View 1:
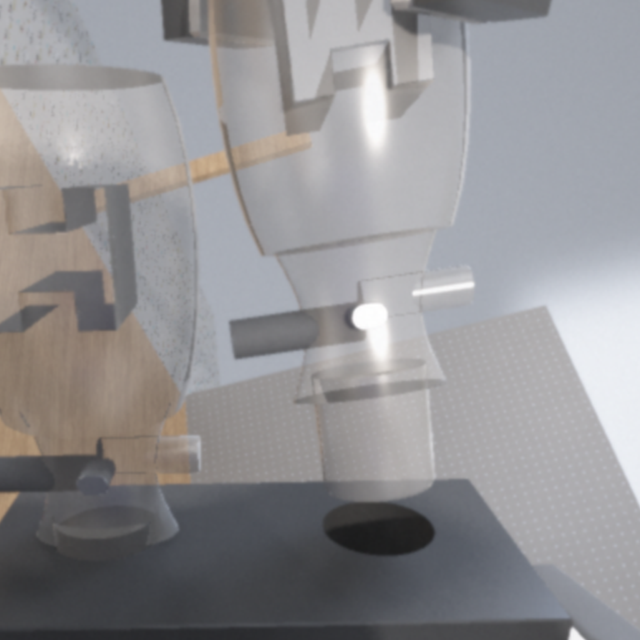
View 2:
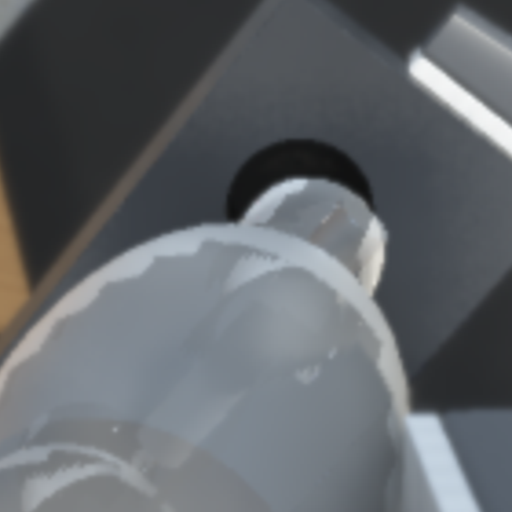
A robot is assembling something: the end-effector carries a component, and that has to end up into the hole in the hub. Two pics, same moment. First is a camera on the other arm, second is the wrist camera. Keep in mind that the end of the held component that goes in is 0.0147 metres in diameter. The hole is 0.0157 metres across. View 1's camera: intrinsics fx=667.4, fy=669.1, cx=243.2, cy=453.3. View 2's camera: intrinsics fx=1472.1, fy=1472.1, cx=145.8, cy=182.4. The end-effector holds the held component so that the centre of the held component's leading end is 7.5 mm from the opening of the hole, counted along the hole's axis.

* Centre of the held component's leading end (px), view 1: [379, 484]
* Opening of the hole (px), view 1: [377, 526]
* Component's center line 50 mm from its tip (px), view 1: [338, 78]
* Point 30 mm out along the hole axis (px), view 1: [392, 314]
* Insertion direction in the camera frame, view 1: [0.02, 0.92, 0.39]
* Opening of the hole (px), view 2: [299, 210]
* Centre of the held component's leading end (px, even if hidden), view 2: [312, 246]
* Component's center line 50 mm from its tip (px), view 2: [194, 460]
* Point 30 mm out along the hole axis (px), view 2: [310, 308]
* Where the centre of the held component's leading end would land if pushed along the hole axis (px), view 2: [309, 224]
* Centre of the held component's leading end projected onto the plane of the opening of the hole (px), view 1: [375, 533]
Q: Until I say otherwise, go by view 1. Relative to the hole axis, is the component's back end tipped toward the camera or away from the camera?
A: Away
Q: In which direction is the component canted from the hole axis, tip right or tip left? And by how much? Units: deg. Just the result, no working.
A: Right, 9°
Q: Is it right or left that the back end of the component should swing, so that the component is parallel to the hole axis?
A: Right
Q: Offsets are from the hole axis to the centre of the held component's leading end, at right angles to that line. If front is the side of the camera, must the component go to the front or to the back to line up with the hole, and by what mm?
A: To the back, 1.9 mm.
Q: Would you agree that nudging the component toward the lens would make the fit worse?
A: Yes
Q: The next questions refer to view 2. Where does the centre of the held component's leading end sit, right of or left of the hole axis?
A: Right
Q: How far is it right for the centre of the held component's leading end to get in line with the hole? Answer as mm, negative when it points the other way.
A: -0.8
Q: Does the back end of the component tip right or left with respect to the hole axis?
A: Left
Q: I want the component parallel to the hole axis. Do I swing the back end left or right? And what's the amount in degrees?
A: Right, 12°
